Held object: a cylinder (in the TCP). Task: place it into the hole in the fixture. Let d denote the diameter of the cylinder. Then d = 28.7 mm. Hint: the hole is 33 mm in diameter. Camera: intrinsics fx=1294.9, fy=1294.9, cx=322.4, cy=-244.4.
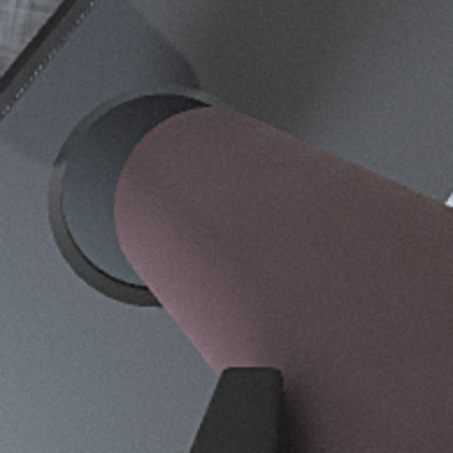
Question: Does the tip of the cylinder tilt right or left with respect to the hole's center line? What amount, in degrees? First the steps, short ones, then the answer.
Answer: Tip at (204, 200)
50 mm back along its center line: (300, 275)
If it were straight, that would be at (221, 348)
The difference has a component of 85.0 px right
At about 8.46 px/mm, that's 85.0 / 8.46 = 10.0 mm
Its rear end leans asin(10.0 / 50) = 12° that way, so its tip points left
Final answer: 12 deg left
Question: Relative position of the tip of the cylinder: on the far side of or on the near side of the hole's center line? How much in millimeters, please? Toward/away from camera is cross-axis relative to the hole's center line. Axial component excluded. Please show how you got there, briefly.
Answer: Tip at (204, 200), hole at (161, 196)
Gap along the axis ≈ 13.4 mm
Pushed straight in, it lands at (200, 172)
Its miss has a component of 19.1 px to the near side
Scale that way ≈ 6.0 px/mm
Offset = 19.1 / 6.0 = 3.2 mm
Final answer: 3.2 mm to the near side
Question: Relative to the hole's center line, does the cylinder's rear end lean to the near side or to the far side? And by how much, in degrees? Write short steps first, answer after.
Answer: Tip at (204, 200)
50 mm back along its center line: (300, 275)
If it were straight, that would be at (221, 348)
The difference has a component of 57.3 px to the near side
At about 8.37 px/mm, that's 57.3 / 8.37 = 6.8 mm
Its rear end leans asin(6.8 / 50) = 8° that way, so its tip points to the far side
Final answer: 8 deg to the near side
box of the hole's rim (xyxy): [60, 96, 260, 295]
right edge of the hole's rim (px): (260, 185)
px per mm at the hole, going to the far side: 6.0
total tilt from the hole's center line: 14 deg
